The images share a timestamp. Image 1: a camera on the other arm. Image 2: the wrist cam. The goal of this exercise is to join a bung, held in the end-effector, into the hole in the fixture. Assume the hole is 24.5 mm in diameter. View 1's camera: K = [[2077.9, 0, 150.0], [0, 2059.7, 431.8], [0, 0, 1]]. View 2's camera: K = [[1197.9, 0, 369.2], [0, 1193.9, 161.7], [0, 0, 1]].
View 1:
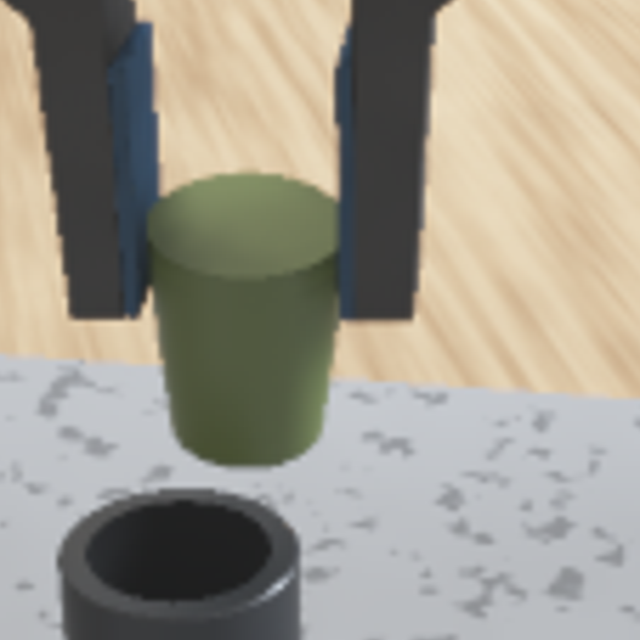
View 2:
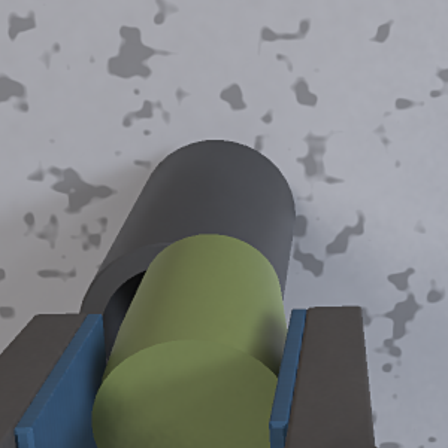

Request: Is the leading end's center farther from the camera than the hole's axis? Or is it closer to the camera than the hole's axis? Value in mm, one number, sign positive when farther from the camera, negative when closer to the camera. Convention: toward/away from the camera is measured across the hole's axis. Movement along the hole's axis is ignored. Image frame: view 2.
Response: -14
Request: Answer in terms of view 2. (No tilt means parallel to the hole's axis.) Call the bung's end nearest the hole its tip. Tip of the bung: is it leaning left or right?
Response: Left.
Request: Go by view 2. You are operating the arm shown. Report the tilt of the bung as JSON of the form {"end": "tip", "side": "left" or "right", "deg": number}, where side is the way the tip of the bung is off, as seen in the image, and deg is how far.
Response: {"end": "tip", "side": "left", "deg": 5}
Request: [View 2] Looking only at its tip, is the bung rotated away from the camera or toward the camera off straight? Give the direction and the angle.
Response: Toward the camera, 6°
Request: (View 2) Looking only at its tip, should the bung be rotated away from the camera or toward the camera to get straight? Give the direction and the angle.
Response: Away from the camera, 6°
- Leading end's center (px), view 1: [247, 422]
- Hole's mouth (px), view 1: [178, 549]
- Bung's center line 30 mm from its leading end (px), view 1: [246, 231]
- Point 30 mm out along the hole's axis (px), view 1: [168, 349]
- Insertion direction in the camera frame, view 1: [0.05, 0.86, 0.50]
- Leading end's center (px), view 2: [211, 295]
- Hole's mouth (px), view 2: [177, 335]
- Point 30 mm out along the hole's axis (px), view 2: [144, 431]
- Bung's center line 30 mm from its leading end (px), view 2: [194, 418]
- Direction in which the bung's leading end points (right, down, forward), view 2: [-0.05, -0.41, 0.91]
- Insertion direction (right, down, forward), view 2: [-0.01, -0.30, 0.95]
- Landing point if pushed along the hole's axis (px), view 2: [221, 262]
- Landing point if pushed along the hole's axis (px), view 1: [249, 502]
